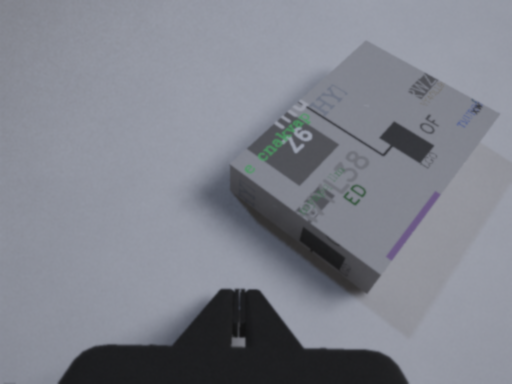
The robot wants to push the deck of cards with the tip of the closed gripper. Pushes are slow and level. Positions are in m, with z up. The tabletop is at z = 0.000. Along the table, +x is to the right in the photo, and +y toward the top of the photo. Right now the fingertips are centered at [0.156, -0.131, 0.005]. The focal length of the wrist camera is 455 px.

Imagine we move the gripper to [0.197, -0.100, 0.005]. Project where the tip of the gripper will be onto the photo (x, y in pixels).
[345, 220]

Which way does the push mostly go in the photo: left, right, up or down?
right

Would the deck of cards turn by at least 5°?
Yes
